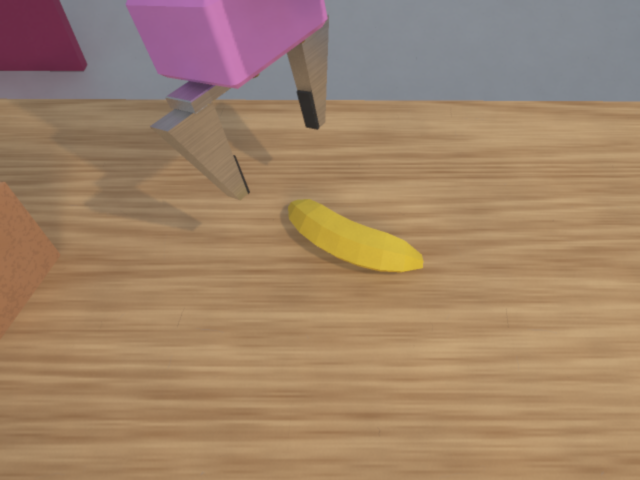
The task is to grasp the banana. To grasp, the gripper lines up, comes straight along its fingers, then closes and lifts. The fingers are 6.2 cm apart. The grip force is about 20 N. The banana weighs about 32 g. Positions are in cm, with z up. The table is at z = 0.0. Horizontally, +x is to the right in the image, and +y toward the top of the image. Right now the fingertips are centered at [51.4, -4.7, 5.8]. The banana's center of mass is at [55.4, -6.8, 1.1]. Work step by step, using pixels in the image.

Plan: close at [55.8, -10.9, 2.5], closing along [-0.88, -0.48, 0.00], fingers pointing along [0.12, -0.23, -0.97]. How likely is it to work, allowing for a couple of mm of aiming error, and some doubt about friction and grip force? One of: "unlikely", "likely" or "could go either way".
Open fingertips: [308, 305] and [405, 259]
Their height above the table: 2.5 cm
Way in: clear.
Between the pads: nothing. They close 0.7 cm to the side of it.
Answer: unlikely
